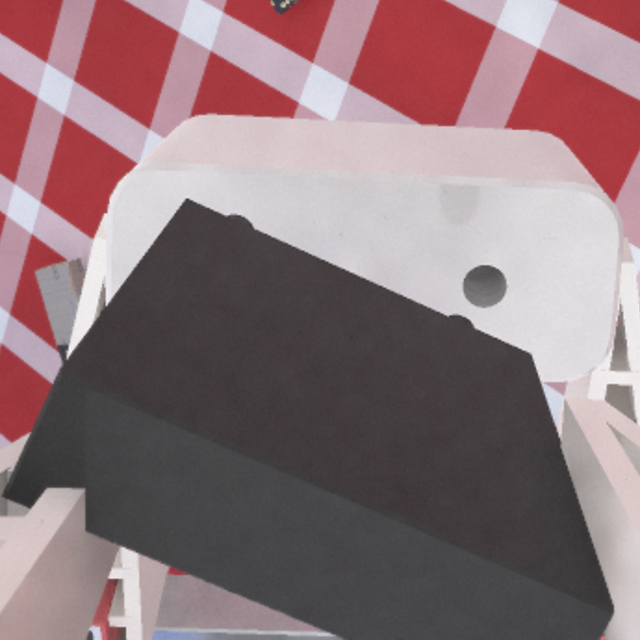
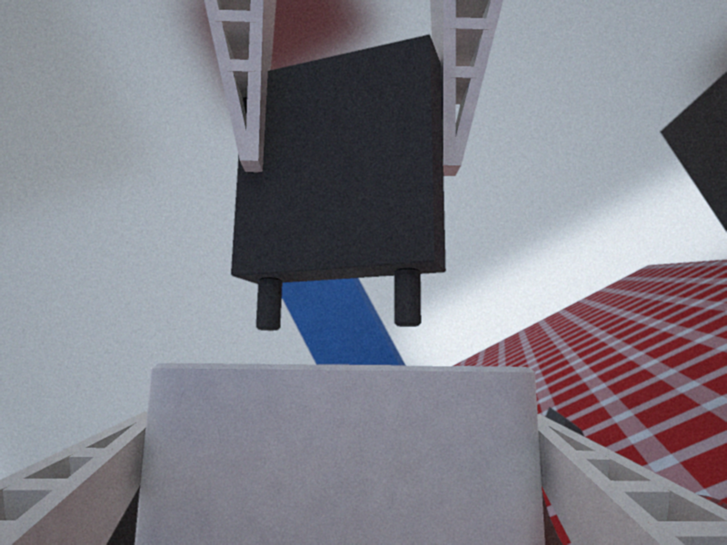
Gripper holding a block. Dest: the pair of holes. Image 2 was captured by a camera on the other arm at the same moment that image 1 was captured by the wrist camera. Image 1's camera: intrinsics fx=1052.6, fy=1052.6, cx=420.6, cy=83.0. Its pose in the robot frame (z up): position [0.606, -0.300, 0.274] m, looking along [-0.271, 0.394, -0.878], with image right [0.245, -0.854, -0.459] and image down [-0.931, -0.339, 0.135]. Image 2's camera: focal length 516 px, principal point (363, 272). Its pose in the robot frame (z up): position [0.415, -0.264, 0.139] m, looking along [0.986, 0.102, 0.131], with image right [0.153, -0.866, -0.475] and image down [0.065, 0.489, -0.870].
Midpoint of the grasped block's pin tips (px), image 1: (346, 283)
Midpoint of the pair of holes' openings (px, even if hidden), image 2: (349, 366)

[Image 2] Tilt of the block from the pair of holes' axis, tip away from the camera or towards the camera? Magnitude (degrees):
0.0 deg
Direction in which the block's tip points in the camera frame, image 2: [-0.01, 0.98, -0.20]
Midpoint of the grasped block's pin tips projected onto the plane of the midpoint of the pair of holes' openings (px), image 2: (333, 366)

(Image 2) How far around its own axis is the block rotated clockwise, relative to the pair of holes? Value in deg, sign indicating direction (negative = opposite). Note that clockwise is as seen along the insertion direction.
22.5
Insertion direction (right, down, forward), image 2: [-0.01, 0.98, -0.20]
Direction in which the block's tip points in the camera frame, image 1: [-0.03, -0.15, 0.99]
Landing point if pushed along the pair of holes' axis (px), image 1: (348, 264)
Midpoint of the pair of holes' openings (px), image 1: (370, 281)
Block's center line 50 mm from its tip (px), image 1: (326, 451)

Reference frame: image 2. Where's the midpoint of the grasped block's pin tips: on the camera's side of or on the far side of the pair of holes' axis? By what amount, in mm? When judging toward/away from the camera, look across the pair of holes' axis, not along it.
Far side, 2.6 mm

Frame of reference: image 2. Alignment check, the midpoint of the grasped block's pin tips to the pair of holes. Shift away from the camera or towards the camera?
Towards
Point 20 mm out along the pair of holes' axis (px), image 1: (368, 329)
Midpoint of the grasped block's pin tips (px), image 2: (334, 328)
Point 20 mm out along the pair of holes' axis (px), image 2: (350, 280)

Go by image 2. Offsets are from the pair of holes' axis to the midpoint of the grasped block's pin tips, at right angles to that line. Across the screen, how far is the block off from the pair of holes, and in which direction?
3.6 mm to the left

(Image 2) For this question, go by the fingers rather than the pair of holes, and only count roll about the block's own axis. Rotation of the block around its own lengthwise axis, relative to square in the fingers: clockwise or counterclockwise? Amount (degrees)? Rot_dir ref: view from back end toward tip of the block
Clockwise, 22.5 deg
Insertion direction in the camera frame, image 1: [-0.03, -0.15, 0.99]

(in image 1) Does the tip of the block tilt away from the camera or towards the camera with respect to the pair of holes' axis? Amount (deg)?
0.0 deg
